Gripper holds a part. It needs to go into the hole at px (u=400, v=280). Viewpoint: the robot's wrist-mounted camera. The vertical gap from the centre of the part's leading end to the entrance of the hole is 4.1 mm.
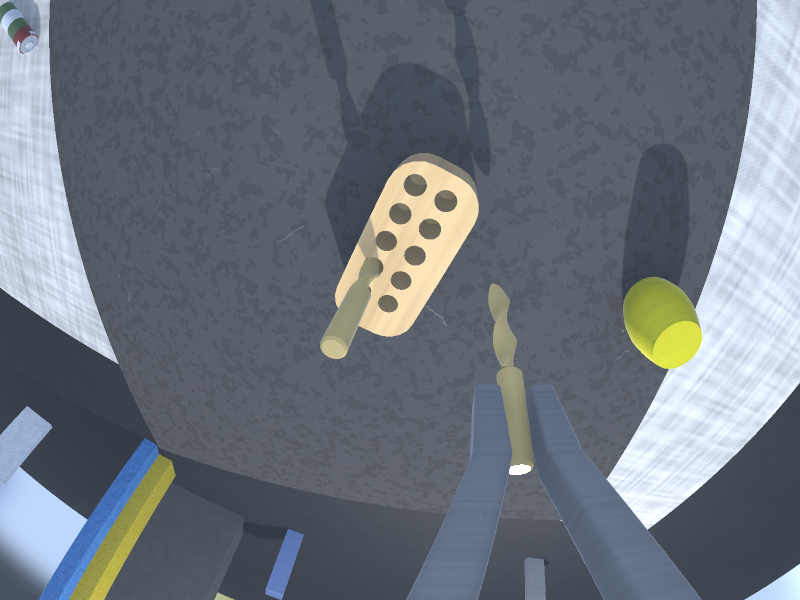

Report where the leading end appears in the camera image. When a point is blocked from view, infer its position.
(497, 290)
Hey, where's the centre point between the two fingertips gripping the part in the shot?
(512, 400)
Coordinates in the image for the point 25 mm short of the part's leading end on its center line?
(504, 339)
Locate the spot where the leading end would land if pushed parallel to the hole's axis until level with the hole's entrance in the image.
(496, 285)
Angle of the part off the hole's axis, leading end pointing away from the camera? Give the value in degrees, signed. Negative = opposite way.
-11.1
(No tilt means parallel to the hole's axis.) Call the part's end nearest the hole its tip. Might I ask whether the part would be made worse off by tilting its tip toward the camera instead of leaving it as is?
Yes
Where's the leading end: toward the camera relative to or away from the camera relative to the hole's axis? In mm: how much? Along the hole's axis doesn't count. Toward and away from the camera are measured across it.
1.8 mm toward
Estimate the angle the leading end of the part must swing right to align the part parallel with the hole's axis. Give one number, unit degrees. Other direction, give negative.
3.7
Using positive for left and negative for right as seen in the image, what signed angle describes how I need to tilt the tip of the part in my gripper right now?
-3.7°
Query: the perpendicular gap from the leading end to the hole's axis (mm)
36.9
